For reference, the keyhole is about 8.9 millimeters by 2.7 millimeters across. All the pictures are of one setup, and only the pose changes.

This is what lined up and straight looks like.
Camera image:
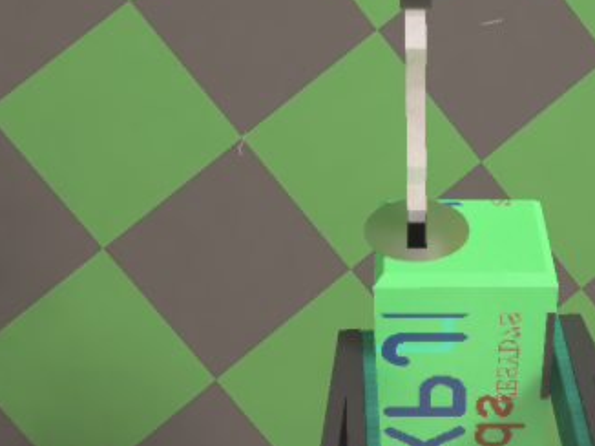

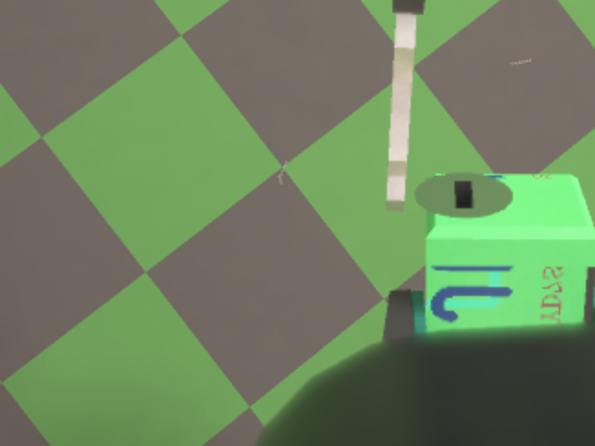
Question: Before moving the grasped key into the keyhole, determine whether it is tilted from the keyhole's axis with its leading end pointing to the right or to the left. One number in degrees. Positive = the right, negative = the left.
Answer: -4
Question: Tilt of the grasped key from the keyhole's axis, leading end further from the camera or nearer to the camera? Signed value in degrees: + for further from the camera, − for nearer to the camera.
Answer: +11
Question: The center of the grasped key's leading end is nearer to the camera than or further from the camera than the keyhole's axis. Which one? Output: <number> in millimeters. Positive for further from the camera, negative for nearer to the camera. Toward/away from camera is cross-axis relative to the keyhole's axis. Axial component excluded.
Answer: -8.0
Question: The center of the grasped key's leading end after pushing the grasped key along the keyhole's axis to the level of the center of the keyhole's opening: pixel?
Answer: (395, 220)
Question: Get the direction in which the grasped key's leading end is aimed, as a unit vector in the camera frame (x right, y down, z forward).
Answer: [-0.05, 0.85, 0.52]

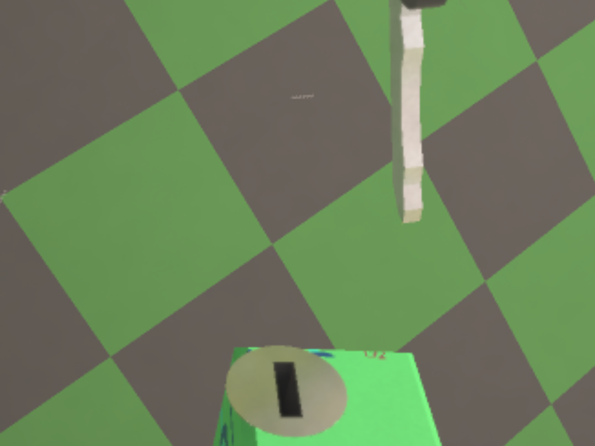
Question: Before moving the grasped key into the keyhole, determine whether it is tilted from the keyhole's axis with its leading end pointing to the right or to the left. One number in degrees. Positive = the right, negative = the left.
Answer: +14
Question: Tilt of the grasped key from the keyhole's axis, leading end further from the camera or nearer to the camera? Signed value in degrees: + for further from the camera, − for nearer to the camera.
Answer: +5
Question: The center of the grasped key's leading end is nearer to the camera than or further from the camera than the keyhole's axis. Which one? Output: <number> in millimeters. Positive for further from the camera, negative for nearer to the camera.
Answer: +23.7
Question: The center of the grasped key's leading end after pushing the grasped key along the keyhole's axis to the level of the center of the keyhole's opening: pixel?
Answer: (386, 291)
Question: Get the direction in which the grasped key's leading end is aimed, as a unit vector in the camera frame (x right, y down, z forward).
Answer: [0.01, 0.89, 0.46]
